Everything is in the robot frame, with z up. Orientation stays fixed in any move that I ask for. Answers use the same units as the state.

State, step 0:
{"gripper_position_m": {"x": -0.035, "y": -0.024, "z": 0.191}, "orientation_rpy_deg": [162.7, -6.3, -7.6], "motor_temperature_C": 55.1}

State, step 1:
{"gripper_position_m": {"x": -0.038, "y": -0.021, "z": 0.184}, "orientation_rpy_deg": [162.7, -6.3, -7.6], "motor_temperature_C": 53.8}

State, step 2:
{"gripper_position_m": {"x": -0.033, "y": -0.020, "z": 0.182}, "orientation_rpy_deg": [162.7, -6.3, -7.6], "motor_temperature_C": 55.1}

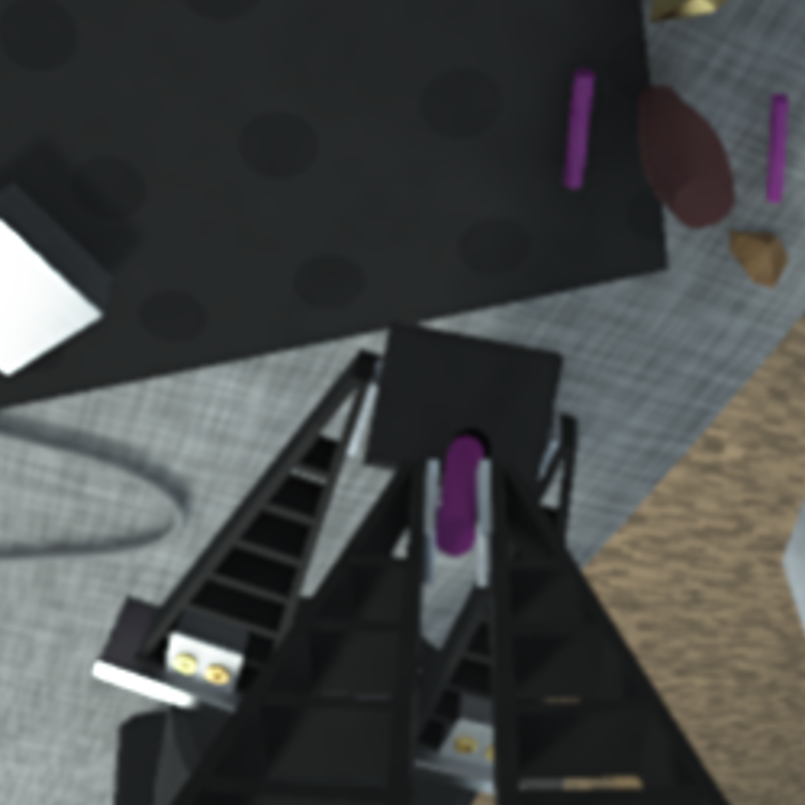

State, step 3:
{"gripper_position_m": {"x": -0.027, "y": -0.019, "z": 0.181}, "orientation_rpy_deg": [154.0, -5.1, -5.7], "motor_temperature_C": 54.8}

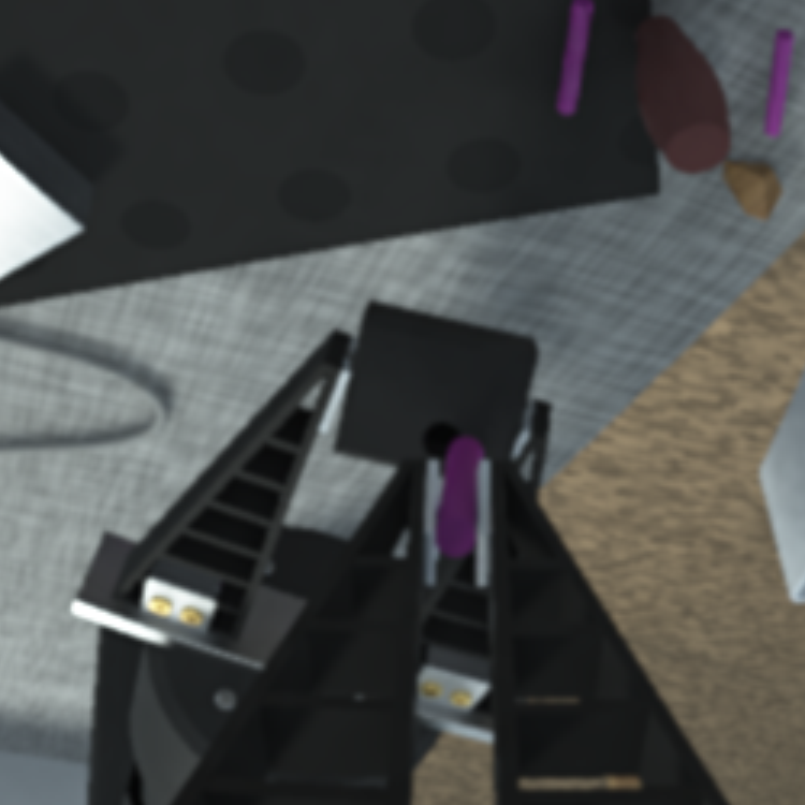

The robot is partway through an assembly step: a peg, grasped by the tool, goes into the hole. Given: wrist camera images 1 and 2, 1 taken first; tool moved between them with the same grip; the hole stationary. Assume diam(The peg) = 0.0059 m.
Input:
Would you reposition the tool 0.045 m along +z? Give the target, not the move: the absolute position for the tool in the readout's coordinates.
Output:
{"x": -0.027, "y": -0.019, "z": 0.226}
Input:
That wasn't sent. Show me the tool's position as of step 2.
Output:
{"x": -0.033, "y": -0.020, "z": 0.182}
